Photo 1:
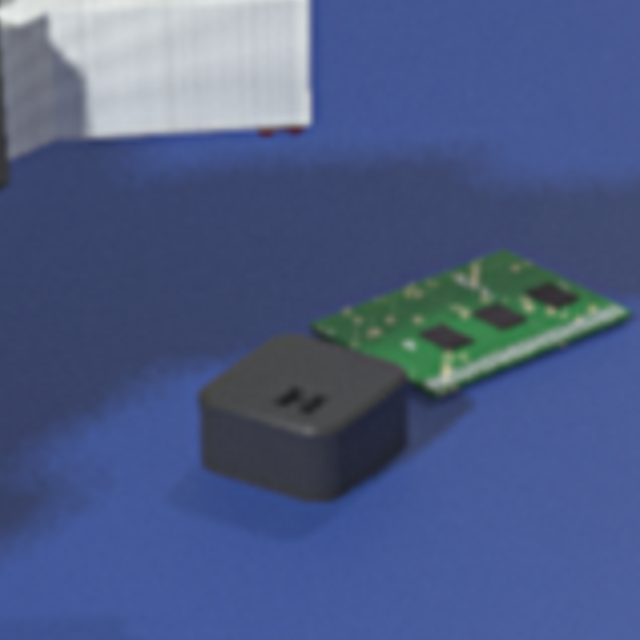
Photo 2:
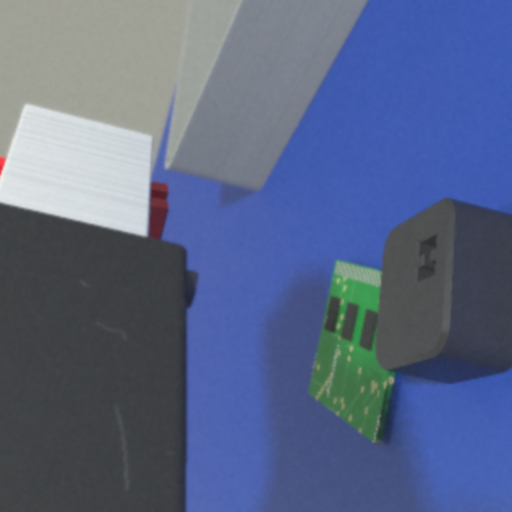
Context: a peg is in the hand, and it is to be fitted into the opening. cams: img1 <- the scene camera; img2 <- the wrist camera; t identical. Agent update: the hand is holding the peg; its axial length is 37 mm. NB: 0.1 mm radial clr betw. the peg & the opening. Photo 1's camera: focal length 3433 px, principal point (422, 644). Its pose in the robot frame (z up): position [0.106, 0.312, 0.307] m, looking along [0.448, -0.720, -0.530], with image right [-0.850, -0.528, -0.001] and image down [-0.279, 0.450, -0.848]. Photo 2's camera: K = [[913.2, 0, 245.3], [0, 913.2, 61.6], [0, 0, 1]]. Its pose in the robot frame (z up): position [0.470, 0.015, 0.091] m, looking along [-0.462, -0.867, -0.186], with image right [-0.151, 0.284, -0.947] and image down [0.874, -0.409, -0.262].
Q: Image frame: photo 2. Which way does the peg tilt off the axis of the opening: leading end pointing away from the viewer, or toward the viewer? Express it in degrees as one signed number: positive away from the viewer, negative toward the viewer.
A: -1
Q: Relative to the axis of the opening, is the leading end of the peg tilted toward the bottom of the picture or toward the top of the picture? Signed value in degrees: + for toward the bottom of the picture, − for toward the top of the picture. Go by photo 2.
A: -5
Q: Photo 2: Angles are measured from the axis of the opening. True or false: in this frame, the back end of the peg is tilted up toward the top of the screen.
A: False
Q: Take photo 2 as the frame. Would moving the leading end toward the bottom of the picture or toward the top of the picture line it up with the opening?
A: Up
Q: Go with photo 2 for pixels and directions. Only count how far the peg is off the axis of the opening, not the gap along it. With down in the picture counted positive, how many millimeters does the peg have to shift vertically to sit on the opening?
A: -3 mm
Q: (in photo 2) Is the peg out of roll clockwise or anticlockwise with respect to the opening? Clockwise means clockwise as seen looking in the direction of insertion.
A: Anticlockwise
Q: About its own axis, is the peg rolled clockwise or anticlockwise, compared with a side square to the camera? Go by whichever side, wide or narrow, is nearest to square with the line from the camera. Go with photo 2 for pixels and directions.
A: Clockwise
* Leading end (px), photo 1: (279, 129)
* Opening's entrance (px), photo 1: (302, 398)
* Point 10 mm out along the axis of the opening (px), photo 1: (301, 349)
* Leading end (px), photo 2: (165, 213)
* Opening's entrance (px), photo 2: (425, 257)
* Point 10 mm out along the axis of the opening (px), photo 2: (378, 245)
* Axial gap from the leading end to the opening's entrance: 52 mm
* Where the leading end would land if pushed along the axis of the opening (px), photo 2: (424, 275)
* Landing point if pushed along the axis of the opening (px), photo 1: (286, 393)
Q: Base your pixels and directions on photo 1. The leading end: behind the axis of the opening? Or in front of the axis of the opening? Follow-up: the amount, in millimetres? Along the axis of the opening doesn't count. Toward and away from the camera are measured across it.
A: Behind, 2 mm
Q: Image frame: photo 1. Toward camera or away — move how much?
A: 2 mm toward the camera.
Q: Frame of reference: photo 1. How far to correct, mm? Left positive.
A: -3 mm
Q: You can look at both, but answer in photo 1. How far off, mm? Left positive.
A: 3 mm
